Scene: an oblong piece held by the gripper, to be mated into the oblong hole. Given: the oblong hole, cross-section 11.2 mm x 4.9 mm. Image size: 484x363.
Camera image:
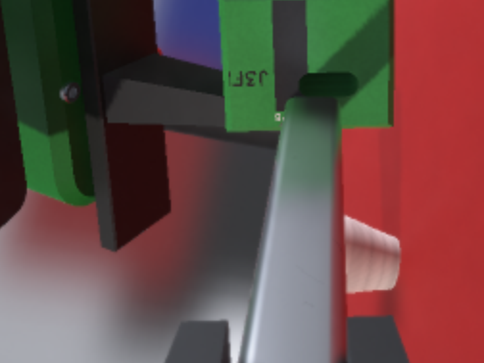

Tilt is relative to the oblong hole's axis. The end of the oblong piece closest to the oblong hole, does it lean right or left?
It leans right.
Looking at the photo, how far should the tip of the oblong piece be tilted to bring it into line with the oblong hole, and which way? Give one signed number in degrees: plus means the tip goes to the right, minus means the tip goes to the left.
-2.6°
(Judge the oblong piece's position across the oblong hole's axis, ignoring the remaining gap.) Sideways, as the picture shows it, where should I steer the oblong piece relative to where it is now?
Further right
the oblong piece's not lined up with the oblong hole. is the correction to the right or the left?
to the right
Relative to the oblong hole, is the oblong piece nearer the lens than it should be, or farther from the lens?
Farther
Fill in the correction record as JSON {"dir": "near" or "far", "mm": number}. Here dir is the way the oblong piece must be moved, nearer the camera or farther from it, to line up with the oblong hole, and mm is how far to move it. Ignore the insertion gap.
{"dir": "near", "mm": 4.0}
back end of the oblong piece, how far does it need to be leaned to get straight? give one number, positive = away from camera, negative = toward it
+3.0°
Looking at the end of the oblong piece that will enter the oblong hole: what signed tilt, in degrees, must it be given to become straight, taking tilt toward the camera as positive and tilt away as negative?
3.0°
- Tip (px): [313, 106]
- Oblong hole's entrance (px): [328, 84]
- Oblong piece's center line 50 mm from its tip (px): [300, 264]
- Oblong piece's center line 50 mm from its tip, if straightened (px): [321, 283]
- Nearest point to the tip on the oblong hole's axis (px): [328, 85]
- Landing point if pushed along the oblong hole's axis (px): [312, 105]
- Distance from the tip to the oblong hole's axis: 5.1 mm
